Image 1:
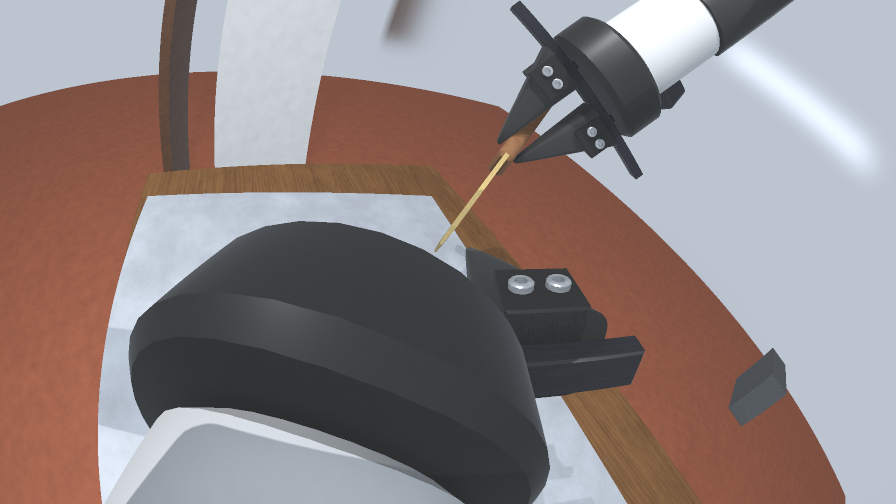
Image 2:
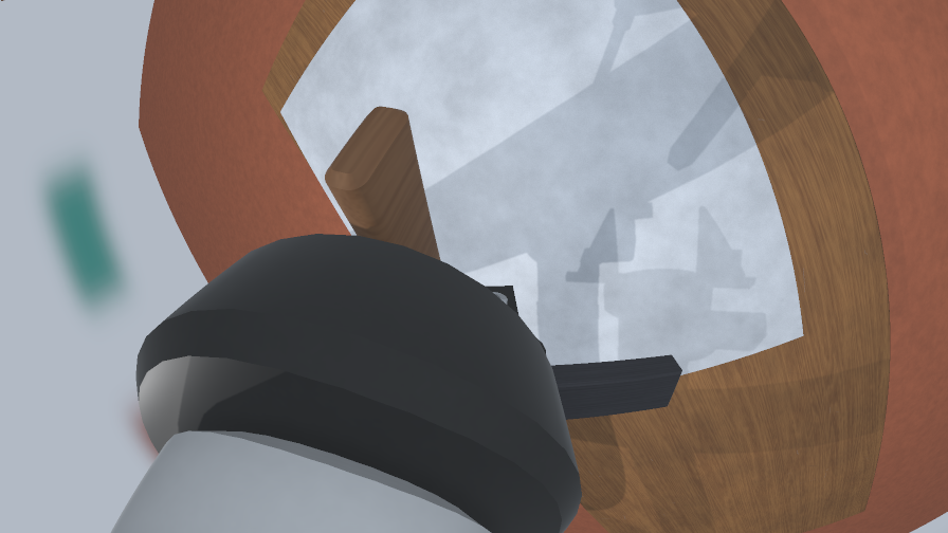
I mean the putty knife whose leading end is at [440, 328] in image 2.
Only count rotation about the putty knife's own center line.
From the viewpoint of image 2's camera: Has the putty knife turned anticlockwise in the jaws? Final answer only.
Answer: No
